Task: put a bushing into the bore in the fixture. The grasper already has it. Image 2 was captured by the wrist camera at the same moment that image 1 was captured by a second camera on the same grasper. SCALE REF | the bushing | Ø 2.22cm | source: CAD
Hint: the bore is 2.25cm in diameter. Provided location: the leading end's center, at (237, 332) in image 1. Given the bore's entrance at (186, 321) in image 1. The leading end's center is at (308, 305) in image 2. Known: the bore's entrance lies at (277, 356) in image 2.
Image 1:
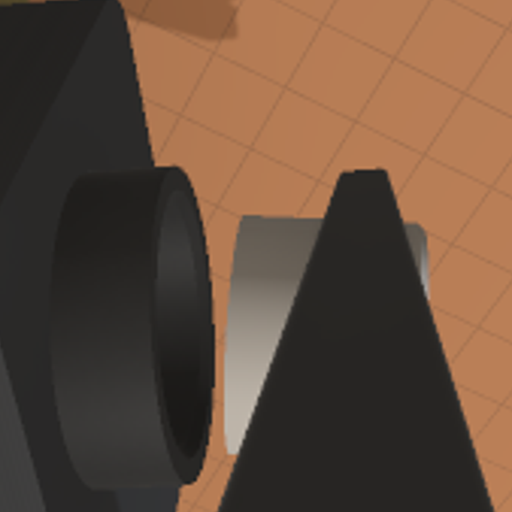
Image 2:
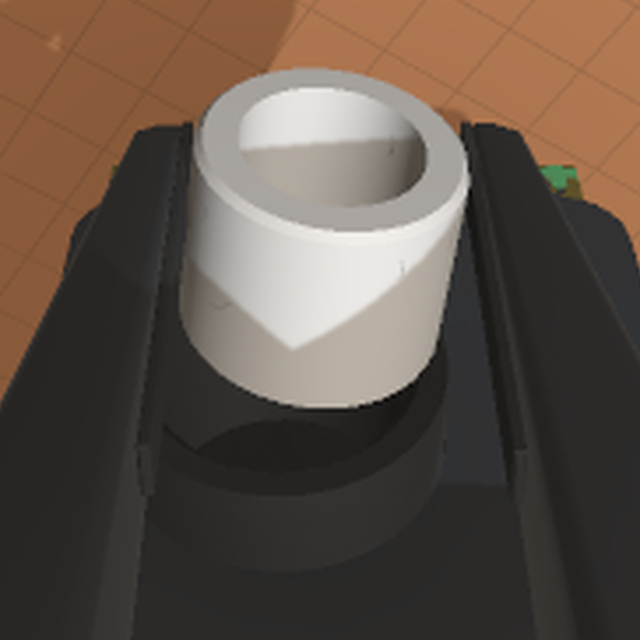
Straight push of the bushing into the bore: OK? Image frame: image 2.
Not yet. Swing the bushing's rear end 7.3° left, pivoting on its leading end. Shift the bushing 3 mm left and 1 mm toward the camera. Then guide it straight in.
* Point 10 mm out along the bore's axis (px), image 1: (293, 315)
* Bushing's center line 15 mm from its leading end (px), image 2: (329, 166)
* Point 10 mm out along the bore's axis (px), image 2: (274, 265)
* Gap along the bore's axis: 4 mm
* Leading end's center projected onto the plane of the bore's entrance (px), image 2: (309, 344)
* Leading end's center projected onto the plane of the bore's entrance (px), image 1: (192, 335)

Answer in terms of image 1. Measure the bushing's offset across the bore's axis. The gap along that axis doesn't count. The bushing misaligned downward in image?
Yes

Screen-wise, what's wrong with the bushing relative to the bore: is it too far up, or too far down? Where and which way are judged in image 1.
It's too far down on the screen.
